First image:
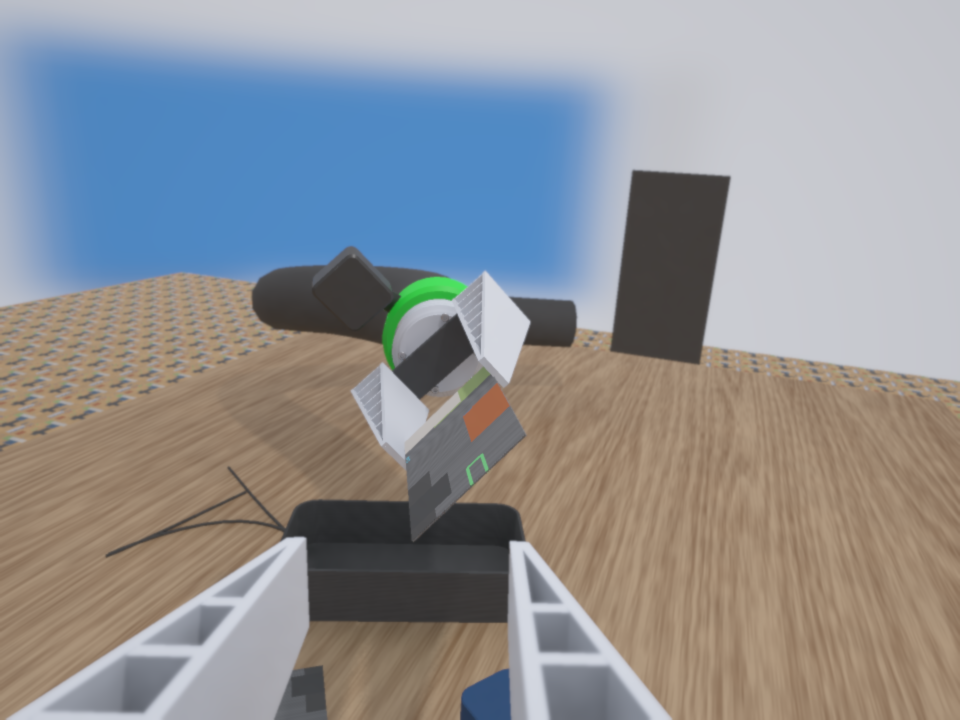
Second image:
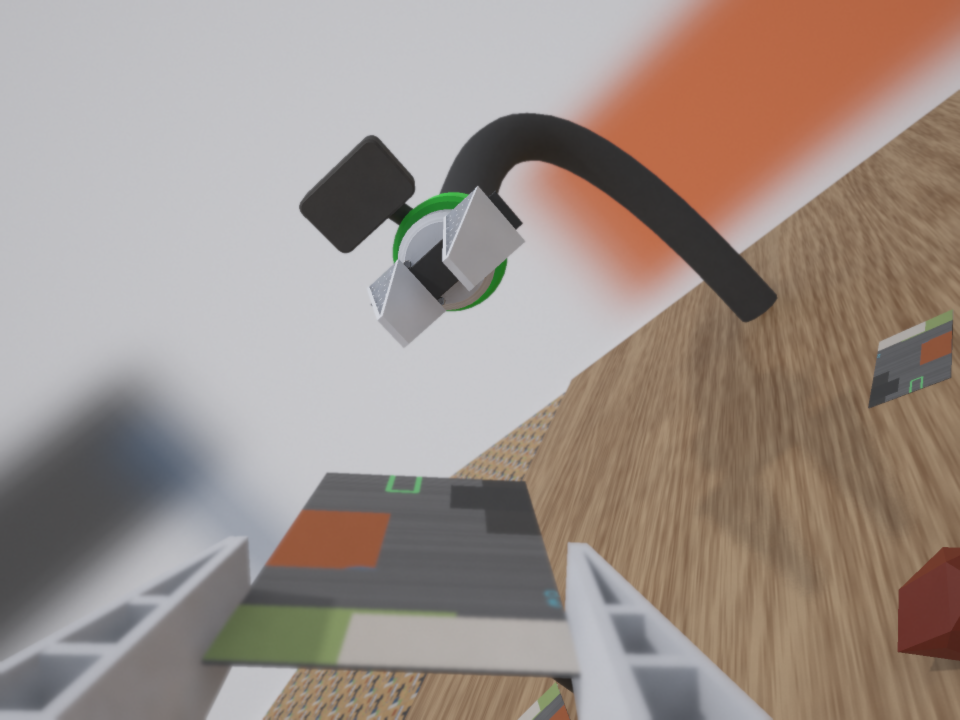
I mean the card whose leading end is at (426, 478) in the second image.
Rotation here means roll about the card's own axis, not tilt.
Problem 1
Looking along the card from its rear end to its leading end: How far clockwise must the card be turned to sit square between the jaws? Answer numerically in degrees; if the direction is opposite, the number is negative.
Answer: -2
